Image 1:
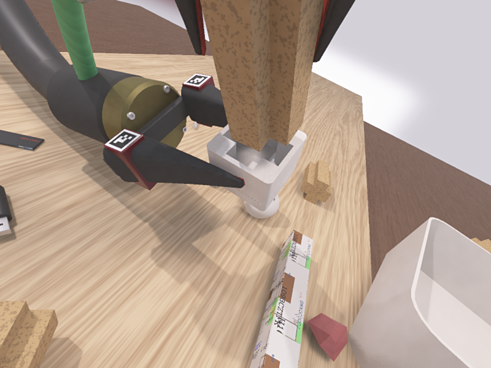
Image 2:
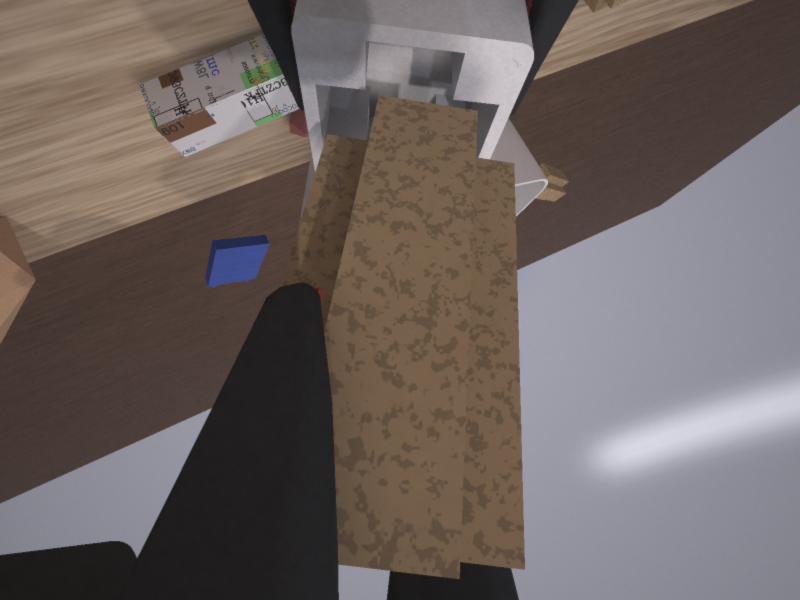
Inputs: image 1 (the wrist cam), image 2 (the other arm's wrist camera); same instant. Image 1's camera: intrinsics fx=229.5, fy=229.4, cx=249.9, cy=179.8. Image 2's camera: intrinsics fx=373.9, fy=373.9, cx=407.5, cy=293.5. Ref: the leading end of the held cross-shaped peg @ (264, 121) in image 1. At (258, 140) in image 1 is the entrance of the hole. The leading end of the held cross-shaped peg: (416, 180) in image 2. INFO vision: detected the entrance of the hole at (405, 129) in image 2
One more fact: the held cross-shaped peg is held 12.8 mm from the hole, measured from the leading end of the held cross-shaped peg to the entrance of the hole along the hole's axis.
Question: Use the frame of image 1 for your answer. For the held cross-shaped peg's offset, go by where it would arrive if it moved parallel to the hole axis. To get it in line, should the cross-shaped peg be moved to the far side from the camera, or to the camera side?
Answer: To the camera side, 2 mm.
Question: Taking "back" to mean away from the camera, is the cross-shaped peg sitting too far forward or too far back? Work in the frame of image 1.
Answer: too far back
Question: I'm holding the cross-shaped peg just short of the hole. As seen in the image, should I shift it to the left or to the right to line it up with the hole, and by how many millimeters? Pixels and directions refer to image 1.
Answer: To the left, 2 mm
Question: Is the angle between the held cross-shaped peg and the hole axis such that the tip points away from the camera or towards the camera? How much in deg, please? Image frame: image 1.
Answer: 3° away
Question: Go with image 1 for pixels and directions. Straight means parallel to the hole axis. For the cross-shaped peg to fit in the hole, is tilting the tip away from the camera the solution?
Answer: No
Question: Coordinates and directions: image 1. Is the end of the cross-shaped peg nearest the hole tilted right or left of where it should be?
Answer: right
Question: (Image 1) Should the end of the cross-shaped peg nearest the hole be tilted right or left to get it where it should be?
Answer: left
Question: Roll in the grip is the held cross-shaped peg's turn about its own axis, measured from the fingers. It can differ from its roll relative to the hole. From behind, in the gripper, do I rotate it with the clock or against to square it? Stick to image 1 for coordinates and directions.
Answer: against
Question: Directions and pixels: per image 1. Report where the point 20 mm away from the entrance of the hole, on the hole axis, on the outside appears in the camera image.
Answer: (261, 112)
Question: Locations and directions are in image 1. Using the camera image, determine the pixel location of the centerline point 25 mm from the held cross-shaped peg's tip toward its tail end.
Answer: (262, 78)
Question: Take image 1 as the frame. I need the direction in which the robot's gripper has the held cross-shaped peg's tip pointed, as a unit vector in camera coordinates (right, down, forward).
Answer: [0.08, 0.49, 0.87]
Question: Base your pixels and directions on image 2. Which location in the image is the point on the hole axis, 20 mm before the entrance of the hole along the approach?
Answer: (403, 205)
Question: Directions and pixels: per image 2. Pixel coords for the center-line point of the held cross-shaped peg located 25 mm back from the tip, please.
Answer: (402, 285)
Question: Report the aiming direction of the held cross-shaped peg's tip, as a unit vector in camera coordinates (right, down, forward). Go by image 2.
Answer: [0.11, -0.88, 0.46]
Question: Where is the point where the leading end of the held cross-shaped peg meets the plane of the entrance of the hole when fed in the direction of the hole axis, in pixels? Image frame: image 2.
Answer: (416, 133)
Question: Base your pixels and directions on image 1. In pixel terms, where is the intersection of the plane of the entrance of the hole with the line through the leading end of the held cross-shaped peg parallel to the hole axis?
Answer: (261, 138)
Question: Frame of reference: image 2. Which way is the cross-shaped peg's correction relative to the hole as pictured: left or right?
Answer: Left
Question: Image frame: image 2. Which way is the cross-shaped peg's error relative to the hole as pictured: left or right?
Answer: Right
